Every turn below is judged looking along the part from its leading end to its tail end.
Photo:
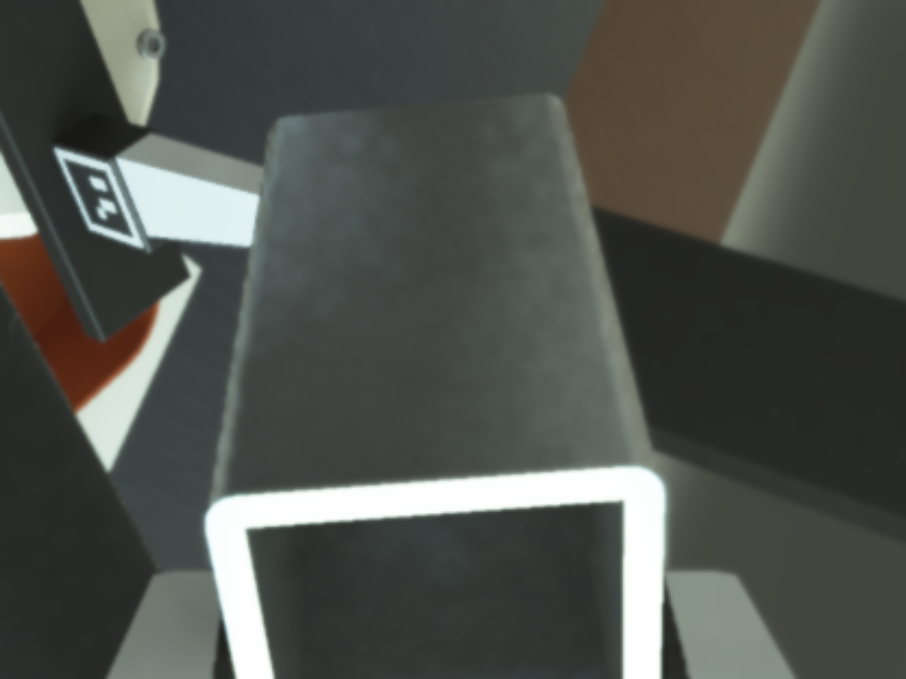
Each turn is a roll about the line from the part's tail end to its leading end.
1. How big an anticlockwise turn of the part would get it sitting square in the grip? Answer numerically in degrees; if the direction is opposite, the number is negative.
5.5
